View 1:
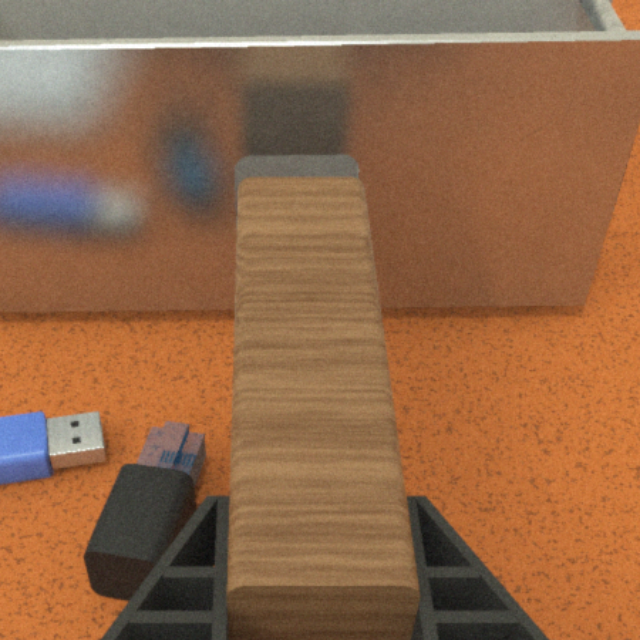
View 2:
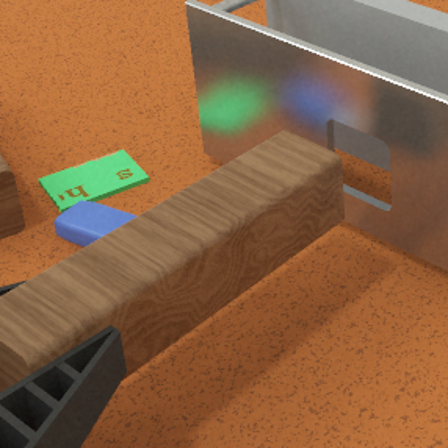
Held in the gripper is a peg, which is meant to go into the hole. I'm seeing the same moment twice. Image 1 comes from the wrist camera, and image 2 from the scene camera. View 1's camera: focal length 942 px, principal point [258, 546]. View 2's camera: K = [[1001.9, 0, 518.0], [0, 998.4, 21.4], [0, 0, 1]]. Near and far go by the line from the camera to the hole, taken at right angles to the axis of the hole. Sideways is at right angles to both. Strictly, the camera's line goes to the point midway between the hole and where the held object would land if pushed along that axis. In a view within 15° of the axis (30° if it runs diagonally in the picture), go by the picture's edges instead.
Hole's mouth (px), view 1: [295, 212]
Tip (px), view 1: [299, 234]
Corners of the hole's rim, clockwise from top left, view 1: [233, 156], [360, 154], [352, 264], [237, 265]
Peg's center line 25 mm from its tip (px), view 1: [303, 306]
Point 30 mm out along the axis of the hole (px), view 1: [299, 290]
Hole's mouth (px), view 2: [358, 165]
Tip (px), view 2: [312, 175]
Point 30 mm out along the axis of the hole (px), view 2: [293, 209]
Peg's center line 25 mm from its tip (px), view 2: [252, 215]
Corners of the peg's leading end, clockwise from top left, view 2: [281, 127], [342, 155], [344, 223], [285, 194]
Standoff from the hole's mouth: 21.0 mm
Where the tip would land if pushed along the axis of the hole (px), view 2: [358, 146]
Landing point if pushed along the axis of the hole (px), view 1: [296, 182]
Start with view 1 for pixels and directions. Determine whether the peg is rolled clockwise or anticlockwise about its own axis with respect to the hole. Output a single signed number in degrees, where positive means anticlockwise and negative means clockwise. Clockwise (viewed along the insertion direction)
-1
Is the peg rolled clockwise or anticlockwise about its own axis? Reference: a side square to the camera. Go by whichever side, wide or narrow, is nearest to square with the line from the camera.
Clockwise
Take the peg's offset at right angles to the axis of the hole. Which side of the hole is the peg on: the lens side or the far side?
the lens side
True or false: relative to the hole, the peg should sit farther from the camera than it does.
True
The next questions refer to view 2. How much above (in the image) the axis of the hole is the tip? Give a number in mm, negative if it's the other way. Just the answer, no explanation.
+5.3
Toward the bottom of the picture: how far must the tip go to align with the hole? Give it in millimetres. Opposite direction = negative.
+5.3
